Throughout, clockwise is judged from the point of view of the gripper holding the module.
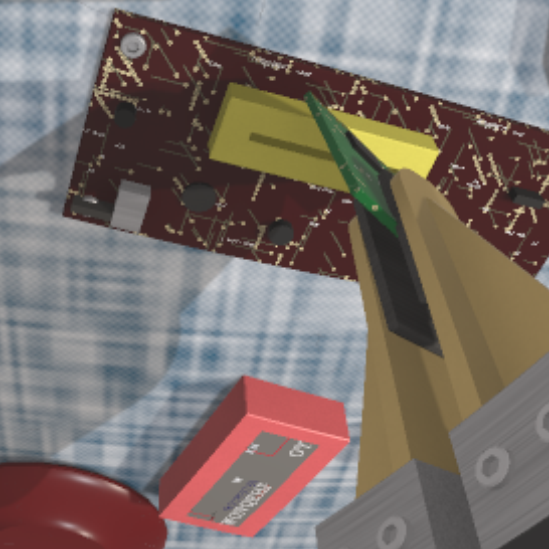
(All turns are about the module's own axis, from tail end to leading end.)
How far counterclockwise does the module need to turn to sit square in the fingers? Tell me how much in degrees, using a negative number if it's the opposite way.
9
